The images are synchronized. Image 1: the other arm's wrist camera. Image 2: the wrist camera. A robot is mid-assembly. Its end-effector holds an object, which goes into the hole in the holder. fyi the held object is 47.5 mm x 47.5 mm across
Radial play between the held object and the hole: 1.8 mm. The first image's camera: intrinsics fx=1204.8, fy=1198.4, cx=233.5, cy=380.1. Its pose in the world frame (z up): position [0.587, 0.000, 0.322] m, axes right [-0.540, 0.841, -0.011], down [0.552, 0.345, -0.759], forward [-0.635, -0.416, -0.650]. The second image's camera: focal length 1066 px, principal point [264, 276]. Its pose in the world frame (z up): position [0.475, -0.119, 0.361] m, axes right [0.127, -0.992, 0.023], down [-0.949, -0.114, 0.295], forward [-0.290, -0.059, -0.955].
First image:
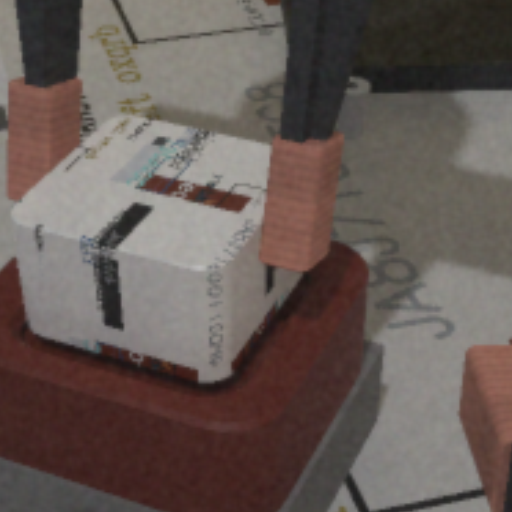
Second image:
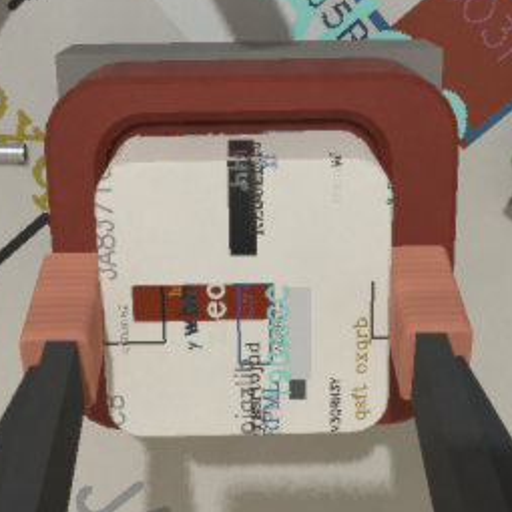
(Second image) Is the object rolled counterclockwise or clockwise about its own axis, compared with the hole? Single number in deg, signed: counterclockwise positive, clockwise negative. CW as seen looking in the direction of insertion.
0
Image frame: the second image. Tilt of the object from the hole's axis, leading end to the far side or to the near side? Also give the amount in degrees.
0 degrees
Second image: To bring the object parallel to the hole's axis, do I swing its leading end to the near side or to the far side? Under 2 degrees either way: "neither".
neither
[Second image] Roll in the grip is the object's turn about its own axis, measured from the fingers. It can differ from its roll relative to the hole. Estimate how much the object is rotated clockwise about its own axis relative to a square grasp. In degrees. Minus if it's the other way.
0
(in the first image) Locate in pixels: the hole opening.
[168, 296]
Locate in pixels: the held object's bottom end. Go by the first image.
[168, 295]
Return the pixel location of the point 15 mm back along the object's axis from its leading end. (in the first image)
[165, 238]
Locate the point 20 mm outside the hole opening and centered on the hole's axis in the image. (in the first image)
[164, 218]
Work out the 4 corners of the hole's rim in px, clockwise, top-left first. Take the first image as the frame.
[121, 212], [322, 261], [226, 399], [4, 333]
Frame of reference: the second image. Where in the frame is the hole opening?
[245, 256]
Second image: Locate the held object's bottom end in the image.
[245, 256]
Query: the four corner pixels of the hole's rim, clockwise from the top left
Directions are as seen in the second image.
[101, 124], [382, 119], [377, 378], [117, 384]
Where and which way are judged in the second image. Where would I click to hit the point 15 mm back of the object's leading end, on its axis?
[245, 280]
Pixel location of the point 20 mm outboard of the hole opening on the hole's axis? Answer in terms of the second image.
[245, 288]
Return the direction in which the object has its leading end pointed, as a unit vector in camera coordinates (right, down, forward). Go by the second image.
[-0.02, -0.30, 0.96]
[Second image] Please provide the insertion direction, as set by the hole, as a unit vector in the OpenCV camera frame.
[-0.02, -0.30, 0.96]
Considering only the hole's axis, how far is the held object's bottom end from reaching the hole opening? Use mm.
0 mm
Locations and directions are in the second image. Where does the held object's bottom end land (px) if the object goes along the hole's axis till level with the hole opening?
[245, 256]
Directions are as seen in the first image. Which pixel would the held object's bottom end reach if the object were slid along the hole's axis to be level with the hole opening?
[168, 296]
